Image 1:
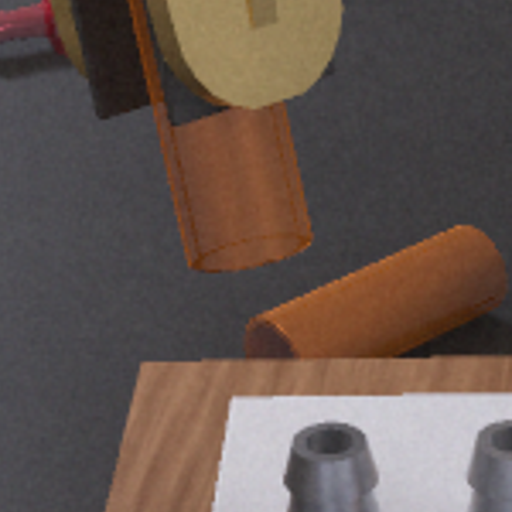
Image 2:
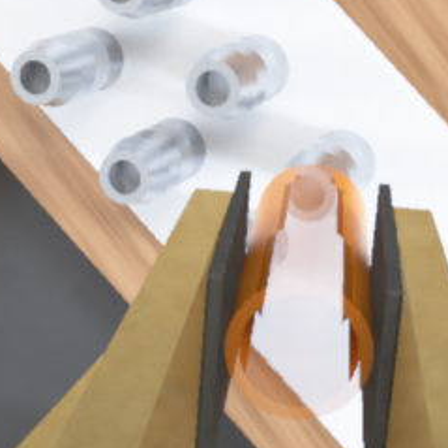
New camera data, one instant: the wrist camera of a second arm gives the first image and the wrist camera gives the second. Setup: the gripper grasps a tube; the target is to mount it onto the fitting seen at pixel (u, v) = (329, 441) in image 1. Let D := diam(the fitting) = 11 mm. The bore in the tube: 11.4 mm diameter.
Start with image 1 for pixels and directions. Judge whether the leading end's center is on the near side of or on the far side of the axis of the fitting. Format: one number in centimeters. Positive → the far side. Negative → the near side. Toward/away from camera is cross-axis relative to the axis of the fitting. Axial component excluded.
0.36
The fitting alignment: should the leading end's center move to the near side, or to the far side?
Near side
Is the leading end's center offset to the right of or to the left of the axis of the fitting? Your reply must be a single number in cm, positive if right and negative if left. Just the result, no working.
-0.75
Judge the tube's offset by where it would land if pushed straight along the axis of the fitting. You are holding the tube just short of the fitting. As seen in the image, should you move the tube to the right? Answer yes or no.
Yes
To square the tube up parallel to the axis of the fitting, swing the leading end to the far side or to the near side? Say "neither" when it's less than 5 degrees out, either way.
Far side
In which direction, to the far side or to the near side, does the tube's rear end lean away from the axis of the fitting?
Far side
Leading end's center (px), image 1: [250, 252]
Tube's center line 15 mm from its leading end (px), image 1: [222, 122]
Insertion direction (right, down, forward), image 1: [0.07, 0.89, 0.46]
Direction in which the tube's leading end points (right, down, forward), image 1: [0.21, 0.95, 0.25]
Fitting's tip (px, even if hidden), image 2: [307, 193]
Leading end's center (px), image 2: [311, 216]
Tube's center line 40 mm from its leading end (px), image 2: [299, 346]
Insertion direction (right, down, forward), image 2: [0.29, -0.20, 0.93]
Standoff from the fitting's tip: 2.28 cm
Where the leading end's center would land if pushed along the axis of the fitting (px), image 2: [357, 174]
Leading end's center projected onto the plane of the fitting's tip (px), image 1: [263, 429]
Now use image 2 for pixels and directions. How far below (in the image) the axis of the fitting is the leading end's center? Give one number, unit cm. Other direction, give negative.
-0.34
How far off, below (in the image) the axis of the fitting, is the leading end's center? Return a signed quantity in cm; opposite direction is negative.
-0.34
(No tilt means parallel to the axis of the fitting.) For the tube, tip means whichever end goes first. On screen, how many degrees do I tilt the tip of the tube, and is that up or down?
2°, down
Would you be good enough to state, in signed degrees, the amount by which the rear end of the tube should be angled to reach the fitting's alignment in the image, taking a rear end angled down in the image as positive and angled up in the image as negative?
-2°
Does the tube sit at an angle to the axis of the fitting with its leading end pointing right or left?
Left
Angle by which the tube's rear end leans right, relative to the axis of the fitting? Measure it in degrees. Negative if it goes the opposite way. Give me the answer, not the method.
15
